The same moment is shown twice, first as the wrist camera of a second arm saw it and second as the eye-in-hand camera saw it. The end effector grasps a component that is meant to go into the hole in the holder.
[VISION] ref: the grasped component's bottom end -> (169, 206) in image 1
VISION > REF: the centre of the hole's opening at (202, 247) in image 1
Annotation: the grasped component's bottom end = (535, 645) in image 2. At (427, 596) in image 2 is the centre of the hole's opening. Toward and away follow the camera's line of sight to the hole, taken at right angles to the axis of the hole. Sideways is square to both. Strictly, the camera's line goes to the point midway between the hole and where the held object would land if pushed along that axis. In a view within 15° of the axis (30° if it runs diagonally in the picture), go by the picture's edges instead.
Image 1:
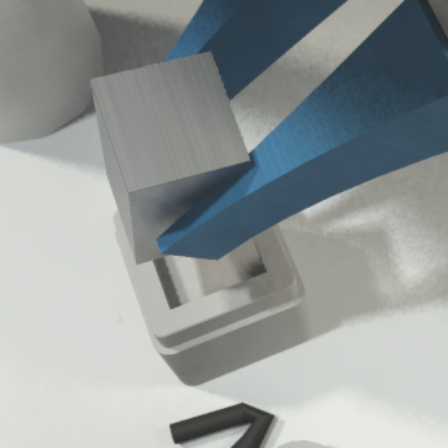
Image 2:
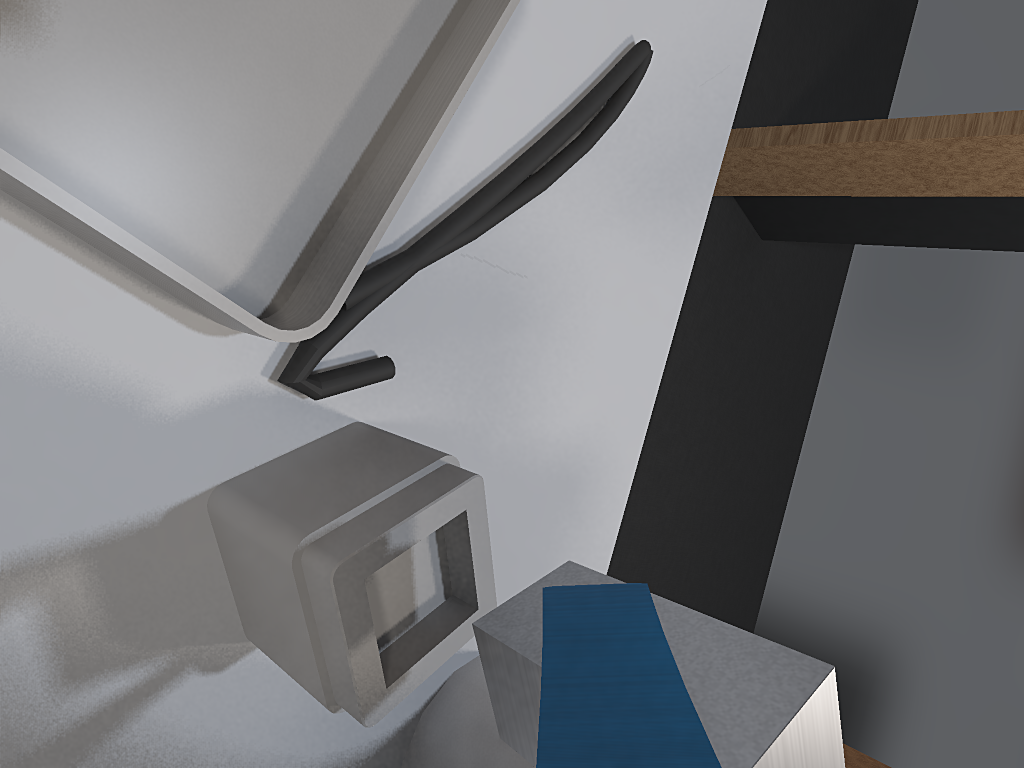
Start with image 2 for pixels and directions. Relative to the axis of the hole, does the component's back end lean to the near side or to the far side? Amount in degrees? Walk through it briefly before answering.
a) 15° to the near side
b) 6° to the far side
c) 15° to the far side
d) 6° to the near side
If it were straight, the component would be seen about 62° from end-on
It's seen about 47° from end-on
Its back end leans 62 - 47 = 15° to the near side, so its tip points to the far side
Answer: a

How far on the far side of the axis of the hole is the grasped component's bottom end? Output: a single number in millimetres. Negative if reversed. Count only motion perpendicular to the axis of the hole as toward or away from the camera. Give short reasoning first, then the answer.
Image 2: tip at (535, 645), hole at (427, 596)
Image 1: tip at (169, 206), hole at (202, 247)
Let g be the gap along the axis, d the offset away from image 2's camera, and s the offset downward in image 2
s ≈ -2.2 mm
In image 2 it looks 23.2 mm out along the axis: 0.79 g + 0.62 d + 0.01 s = 23.2
In image 1 it looks -3.3 mm across the axis (right is positive): -0.55 d + 0.84 s = -3.3
Solving: g = 27.3 mm, d = 2.6 mm
Answer: 2.6
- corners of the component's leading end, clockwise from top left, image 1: (106, 174), (200, 150), (231, 237), (136, 265)
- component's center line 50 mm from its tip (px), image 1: (171, 126)
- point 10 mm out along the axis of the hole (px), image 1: (195, 232)
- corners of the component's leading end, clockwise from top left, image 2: (471, 623), (568, 560), (589, 664), (499, 737)
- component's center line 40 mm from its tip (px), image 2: (712, 750)
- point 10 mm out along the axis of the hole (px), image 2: (460, 615)
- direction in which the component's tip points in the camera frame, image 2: [-0.62, -0.04, 0.78]
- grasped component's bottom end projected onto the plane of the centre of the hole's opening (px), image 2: (439, 590)
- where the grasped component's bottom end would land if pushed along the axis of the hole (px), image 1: (190, 249)
